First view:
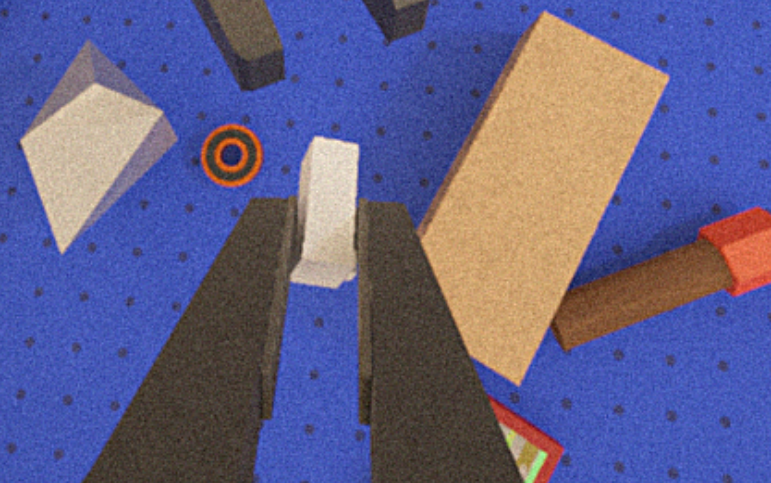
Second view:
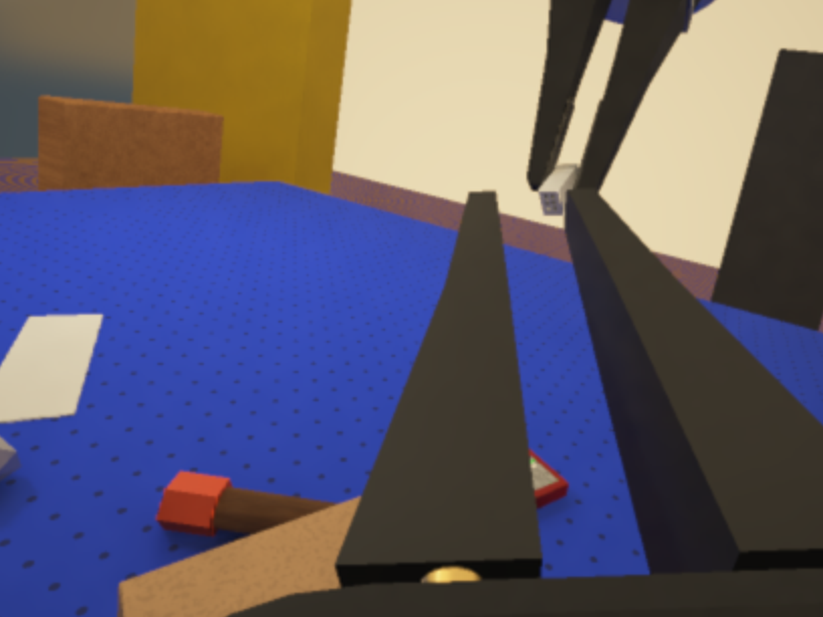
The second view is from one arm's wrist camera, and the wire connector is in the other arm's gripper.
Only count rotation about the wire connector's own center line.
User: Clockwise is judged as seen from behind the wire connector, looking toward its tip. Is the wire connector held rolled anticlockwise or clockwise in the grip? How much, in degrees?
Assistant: Clockwise, 14 degrees
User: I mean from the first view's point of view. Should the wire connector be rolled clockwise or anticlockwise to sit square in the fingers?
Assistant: Anticlockwise
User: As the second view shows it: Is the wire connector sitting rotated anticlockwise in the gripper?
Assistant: Yes
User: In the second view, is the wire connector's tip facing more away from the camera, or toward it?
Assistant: Toward
